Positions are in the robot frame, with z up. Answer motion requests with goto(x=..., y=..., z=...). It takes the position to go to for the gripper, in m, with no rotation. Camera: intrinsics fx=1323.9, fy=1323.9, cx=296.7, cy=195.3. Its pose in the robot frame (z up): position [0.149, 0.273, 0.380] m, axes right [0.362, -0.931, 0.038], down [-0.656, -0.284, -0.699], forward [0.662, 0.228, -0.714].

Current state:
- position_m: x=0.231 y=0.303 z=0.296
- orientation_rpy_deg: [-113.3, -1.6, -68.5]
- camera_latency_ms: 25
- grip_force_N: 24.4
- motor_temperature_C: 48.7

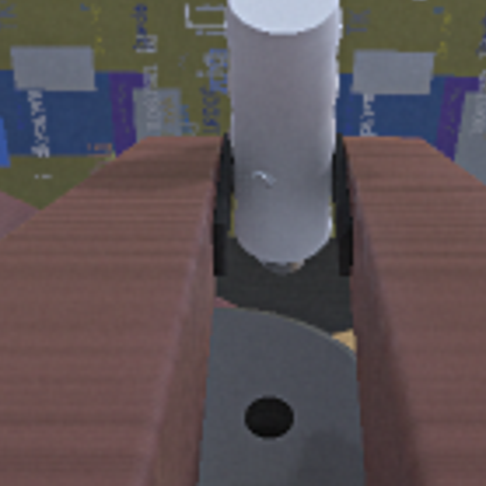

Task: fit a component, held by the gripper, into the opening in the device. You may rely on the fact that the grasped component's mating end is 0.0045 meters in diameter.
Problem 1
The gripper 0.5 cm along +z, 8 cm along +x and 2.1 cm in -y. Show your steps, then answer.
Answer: Now at x=0.231 y=0.303 z=0.296
Move by x=0.080 y=-0.021 z=0.005
x: 0.231 + 0.080 = 0.311
y: 0.303 - 0.021 = 0.282
z: 0.296 + 0.005 = 0.301
Final answer: goto(x=0.311, y=0.282, z=0.301)
